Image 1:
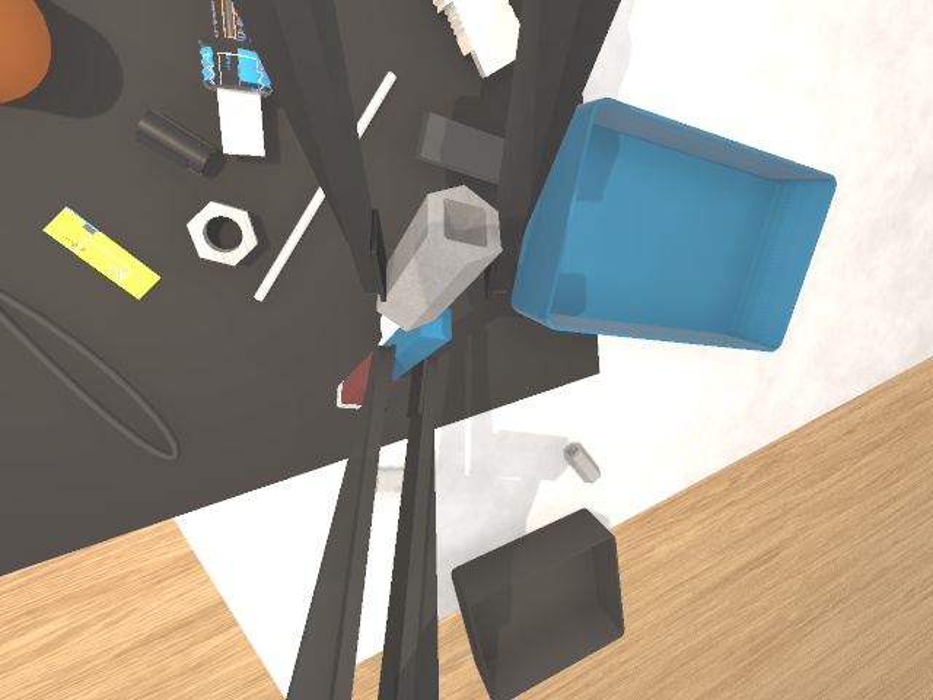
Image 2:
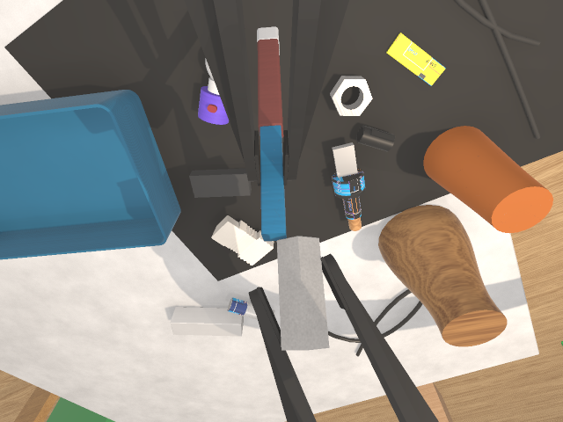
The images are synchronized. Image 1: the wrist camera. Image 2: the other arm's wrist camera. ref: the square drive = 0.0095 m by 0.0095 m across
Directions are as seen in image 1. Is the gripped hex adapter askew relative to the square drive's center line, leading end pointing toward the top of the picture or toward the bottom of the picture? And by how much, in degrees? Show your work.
Leading end at [406, 300]
30 mm back along its center line: [447, 246]
If it were straight, that would be at [448, 253]
The difference has a component of 6.9 px toward the top of the picture
At about 3.96 px/mm, that's 6.9 / 3.96 = 1.7 mm
Its tail end leans asin(1.7 / 30) = 3° that way, so its leading end points toward the bottom of the picture
So: 3° down
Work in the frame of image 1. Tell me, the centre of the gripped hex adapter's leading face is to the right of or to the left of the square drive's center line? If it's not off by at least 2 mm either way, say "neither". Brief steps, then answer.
Leading end at [406, 300], square drive at [436, 322]
Gap along the axis ≈ 0.8 mm
Pushed straight on, it lands at [405, 301]
Its miss has a component of 31.4 px to the left
Scale that way ≈ 3.38 px/mm
Offset = 31.4 / 3.38 = 9.3 mm
So: left
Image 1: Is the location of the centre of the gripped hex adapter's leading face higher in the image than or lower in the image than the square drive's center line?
higher
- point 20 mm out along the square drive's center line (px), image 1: [465, 297]
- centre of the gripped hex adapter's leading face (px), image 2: [297, 241]
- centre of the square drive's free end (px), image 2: [274, 237]
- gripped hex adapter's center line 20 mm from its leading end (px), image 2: [301, 292]
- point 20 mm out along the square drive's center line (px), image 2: [276, 288]
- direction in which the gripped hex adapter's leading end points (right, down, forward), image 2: [-0.05, -0.94, 0.34]
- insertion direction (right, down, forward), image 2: [-0.04, -0.92, 0.40]
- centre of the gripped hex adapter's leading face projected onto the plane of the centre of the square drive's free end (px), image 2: [297, 239]
